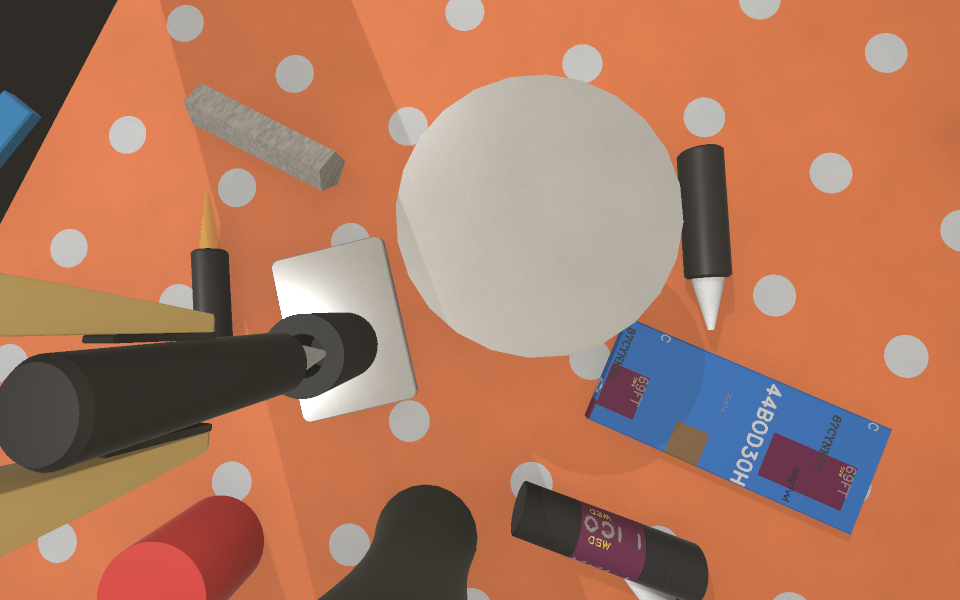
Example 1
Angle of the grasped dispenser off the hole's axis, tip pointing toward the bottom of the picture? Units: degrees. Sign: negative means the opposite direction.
2

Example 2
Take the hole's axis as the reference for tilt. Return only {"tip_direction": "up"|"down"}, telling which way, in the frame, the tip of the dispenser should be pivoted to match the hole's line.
{"tip_direction": "up"}

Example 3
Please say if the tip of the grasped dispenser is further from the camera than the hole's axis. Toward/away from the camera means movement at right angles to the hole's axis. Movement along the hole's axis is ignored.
no

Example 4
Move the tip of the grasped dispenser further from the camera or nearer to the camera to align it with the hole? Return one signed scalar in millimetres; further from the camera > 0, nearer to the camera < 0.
6.4

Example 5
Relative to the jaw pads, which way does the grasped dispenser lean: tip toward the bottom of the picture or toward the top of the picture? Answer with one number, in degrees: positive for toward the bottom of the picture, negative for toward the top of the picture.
-2

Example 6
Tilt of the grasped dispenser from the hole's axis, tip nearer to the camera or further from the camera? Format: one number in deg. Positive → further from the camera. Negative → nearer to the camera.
-6

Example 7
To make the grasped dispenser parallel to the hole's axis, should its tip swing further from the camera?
yes
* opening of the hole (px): [302, 356]
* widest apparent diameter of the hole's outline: 45 px
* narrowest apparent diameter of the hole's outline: 43 px
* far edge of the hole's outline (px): [280, 361]
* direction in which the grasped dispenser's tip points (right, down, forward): [0.14, 0.05, 0.99]
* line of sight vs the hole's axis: 28°
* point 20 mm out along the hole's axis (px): [262, 366]

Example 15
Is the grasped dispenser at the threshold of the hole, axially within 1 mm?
yes
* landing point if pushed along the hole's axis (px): [323, 353]
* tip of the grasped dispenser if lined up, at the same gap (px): [301, 356]
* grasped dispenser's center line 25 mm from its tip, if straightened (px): [275, 366]
